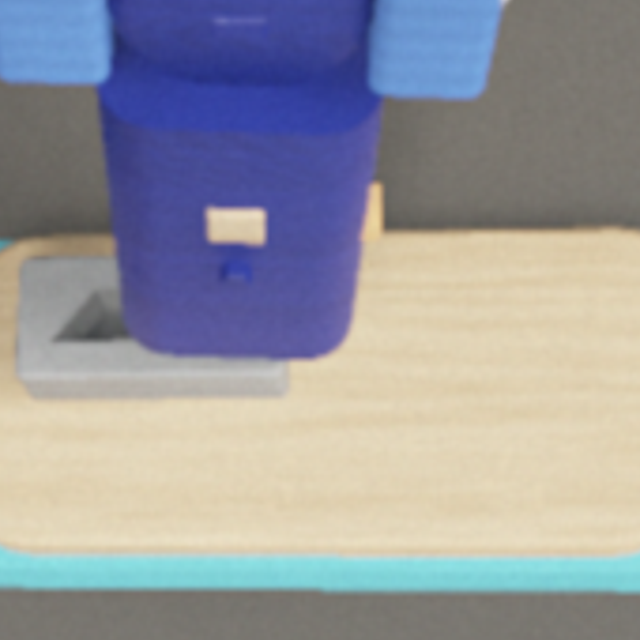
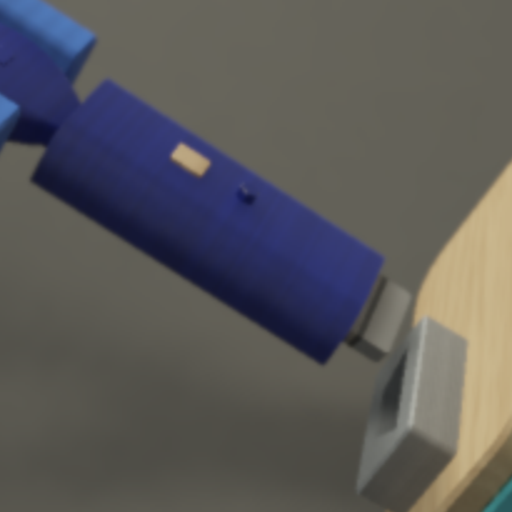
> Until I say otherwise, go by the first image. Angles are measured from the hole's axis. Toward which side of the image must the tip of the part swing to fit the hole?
Right
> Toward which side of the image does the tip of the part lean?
Left
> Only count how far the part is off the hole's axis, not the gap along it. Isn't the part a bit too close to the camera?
Yes
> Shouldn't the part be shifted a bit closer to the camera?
No
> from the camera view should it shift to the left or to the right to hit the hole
to the left
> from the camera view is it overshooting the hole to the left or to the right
to the right
